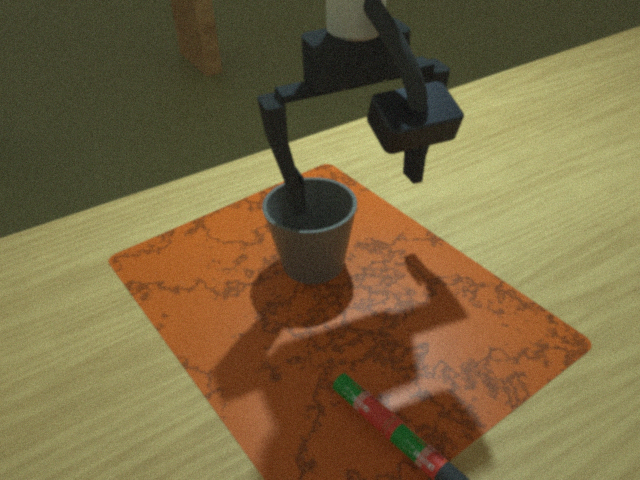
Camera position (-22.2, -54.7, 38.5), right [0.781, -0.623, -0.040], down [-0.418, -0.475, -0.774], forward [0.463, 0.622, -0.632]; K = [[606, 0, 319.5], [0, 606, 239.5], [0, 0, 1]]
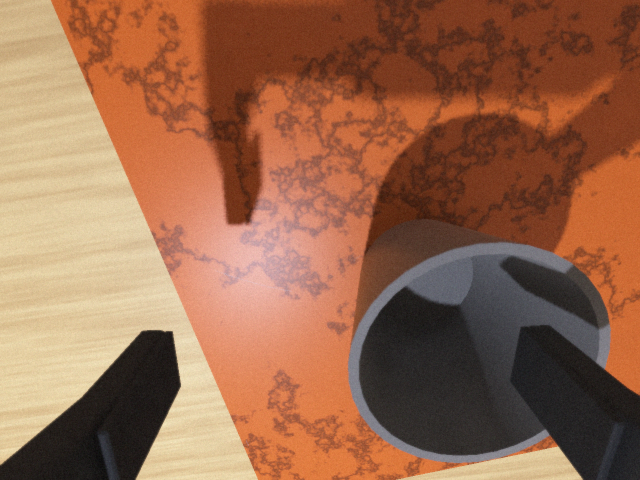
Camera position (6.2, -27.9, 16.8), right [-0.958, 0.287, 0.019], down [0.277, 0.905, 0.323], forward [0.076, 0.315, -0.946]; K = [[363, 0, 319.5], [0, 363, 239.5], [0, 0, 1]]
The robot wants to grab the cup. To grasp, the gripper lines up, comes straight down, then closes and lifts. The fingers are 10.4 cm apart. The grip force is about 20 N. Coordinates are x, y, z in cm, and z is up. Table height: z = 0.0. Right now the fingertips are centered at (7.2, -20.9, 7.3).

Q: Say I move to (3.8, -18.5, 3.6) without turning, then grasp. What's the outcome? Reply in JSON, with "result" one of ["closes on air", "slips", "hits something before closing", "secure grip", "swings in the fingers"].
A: {"result": "secure grip"}

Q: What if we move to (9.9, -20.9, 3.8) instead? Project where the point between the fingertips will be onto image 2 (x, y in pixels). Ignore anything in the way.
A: (277, 318)

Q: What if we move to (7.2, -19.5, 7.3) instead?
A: (358, 391)

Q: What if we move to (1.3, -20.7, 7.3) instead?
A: (539, 311)

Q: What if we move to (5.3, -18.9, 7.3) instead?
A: (421, 390)

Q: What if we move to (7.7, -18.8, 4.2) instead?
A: (344, 352)

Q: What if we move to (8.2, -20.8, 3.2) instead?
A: (316, 302)

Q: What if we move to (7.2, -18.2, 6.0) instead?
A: (363, 393)
